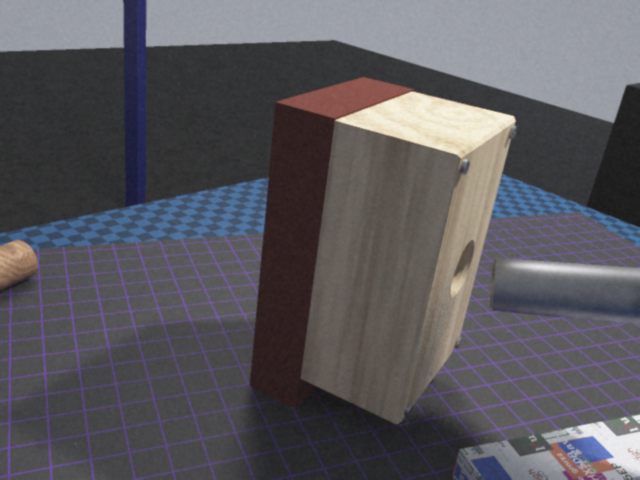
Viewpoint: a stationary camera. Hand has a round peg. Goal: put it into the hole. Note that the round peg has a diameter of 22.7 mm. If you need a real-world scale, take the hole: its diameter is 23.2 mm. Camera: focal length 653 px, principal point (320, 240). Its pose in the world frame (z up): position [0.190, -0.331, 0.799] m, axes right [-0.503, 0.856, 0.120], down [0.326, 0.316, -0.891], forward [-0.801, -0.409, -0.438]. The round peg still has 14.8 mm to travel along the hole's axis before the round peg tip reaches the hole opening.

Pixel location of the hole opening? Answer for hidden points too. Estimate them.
(462, 268)
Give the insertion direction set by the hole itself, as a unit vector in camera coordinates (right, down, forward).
[-0.86, -0.32, 0.41]
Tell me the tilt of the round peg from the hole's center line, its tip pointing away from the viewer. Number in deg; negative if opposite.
-6
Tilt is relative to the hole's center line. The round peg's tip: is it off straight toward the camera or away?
Toward, by 6°.
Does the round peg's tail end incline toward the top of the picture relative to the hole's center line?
yes
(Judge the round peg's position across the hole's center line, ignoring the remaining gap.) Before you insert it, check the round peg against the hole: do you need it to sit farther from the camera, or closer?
Farther
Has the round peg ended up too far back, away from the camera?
No
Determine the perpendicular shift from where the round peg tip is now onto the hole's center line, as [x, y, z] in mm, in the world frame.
[-4.8, 0.0, 0.0]
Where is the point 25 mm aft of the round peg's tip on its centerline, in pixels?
(553, 289)
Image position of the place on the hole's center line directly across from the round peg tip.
(495, 279)
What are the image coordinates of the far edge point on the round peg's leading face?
(492, 284)
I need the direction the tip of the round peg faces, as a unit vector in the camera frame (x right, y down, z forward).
[-0.95, -0.07, 0.30]
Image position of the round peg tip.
(491, 284)
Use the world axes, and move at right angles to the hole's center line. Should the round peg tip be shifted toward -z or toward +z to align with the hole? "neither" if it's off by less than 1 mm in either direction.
neither
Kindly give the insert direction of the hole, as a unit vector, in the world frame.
[0.00, -1.00, 0.00]
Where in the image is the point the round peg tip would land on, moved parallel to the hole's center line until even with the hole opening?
(459, 272)
